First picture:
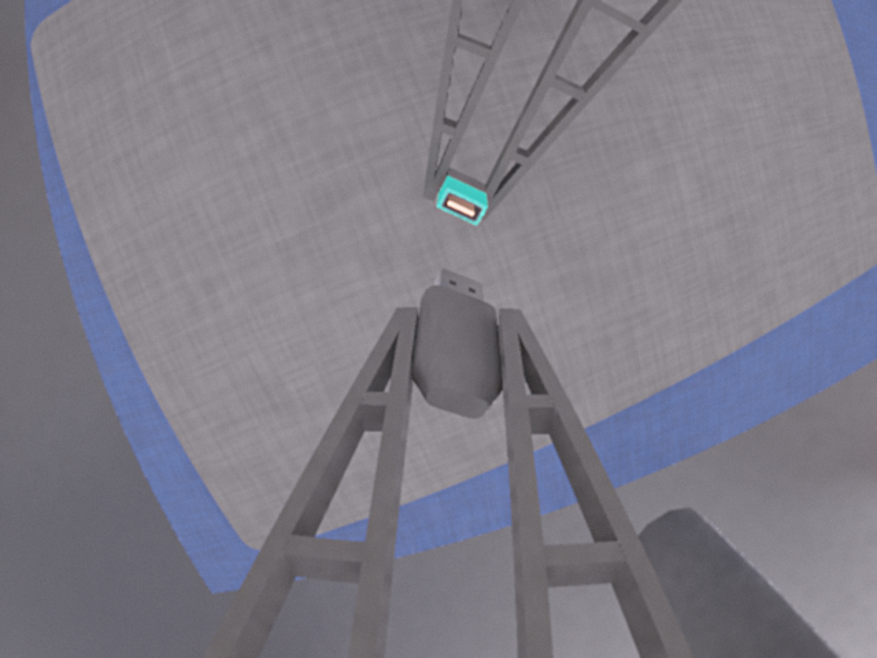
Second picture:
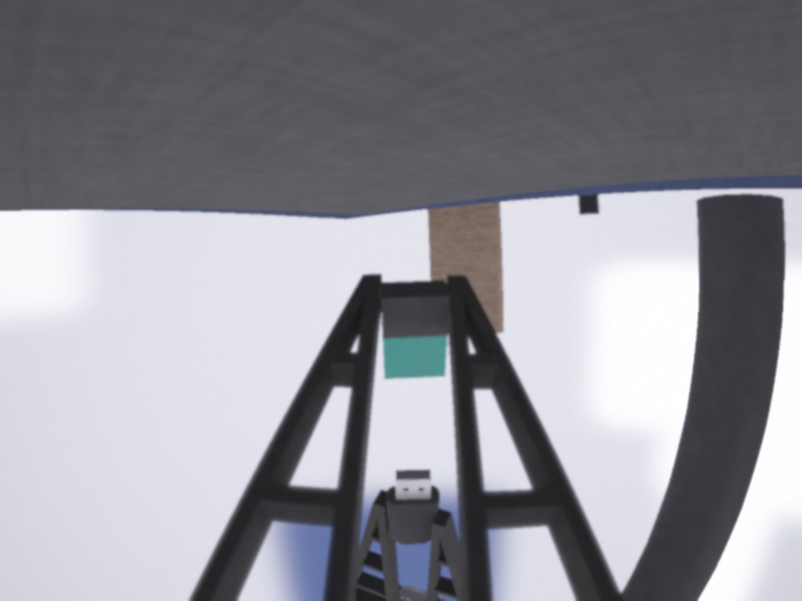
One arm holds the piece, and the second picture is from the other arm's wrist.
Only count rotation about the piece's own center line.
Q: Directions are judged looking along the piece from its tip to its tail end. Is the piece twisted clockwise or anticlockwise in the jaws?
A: Anticlockwise
